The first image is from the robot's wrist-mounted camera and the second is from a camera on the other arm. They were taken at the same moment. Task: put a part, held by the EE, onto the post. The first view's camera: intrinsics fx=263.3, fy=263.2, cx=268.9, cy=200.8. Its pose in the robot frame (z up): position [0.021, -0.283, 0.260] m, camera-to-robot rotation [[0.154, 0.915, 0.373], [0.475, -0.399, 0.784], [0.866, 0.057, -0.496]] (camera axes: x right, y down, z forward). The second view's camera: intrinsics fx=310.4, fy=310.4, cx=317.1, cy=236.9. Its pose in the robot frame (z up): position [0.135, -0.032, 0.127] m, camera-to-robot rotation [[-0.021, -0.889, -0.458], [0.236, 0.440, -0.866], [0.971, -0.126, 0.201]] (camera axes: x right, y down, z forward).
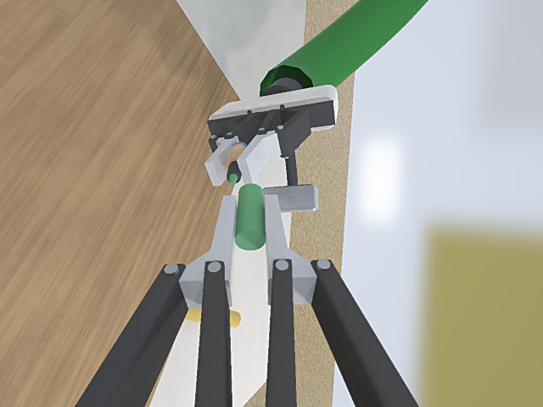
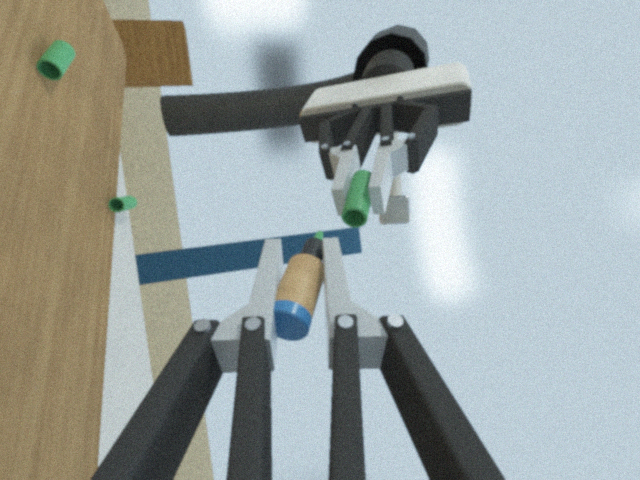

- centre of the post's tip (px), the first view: (231, 184)
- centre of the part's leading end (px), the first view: (251, 193)
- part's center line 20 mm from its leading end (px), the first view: (250, 217)
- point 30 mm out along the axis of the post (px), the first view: (224, 211)
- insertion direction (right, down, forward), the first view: [0.00, -0.54, 0.84]
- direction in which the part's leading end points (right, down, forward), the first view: [-0.04, -0.63, 0.77]
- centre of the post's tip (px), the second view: (320, 232)
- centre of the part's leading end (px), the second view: (354, 218)
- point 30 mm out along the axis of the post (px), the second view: (331, 201)
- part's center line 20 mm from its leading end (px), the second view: (359, 195)
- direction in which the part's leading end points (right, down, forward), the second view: [-0.24, 0.69, -0.68]
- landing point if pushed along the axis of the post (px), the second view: (349, 239)
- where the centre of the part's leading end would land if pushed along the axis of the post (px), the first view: (252, 178)

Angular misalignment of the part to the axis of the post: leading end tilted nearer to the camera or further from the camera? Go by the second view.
further

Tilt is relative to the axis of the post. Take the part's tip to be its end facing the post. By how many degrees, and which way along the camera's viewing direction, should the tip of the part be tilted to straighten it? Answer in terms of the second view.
8° toward the camera

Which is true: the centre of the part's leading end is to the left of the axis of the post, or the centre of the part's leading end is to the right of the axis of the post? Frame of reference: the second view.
right

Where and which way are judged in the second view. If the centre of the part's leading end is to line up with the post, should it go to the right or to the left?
left

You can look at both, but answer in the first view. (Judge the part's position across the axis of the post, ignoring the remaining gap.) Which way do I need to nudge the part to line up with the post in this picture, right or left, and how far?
Left, 12 mm

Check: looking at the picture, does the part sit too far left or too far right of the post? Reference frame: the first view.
Too far right
